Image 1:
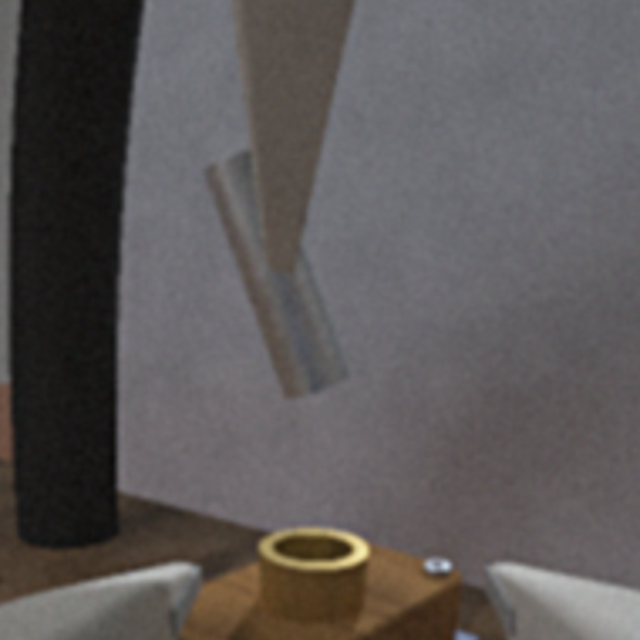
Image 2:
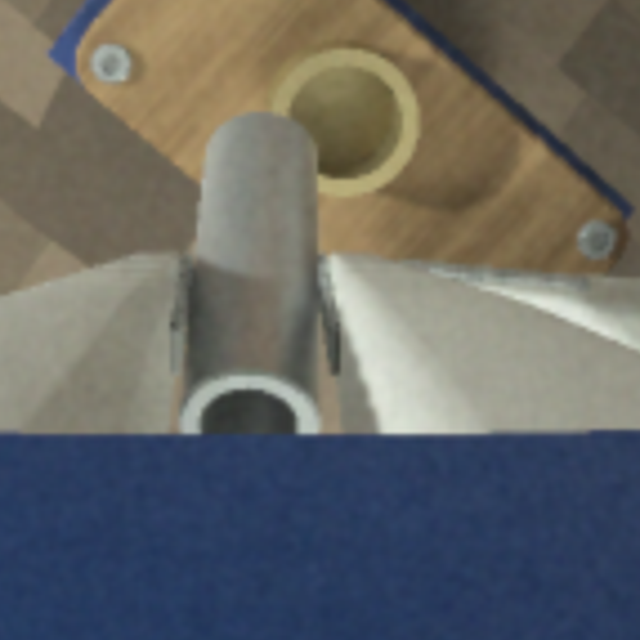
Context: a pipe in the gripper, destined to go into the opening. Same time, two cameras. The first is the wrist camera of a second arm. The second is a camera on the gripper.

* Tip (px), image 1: [317, 387]
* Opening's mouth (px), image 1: [313, 547]
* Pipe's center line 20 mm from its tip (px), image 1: [282, 289]
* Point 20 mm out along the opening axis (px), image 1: [317, 445]
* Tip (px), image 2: [261, 160]
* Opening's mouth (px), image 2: [345, 123]
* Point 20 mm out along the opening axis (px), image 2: [360, 149]
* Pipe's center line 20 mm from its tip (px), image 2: [256, 259]
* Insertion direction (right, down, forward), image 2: [-0.04, -0.17, 0.98]
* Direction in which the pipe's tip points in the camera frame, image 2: [0.03, -0.52, 0.85]
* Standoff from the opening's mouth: 28 mm
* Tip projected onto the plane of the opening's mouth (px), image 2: [252, 121]
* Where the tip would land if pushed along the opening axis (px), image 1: [312, 525]

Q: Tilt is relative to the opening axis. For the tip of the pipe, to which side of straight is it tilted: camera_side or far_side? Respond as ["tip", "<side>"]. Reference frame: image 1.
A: ["tip", "camera_side"]

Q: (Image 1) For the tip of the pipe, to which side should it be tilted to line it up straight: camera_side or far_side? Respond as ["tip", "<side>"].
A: ["tip", "far_side"]

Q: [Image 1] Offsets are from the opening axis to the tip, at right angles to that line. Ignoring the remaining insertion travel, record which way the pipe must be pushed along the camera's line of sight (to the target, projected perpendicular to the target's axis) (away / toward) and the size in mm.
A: Toward, 13 mm

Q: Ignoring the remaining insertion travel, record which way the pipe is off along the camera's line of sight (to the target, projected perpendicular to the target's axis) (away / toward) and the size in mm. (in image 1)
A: Away, 13 mm

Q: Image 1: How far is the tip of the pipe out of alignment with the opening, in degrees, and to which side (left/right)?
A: 22 degrees, right

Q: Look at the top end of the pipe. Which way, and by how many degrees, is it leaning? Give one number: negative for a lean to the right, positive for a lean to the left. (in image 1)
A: +22°
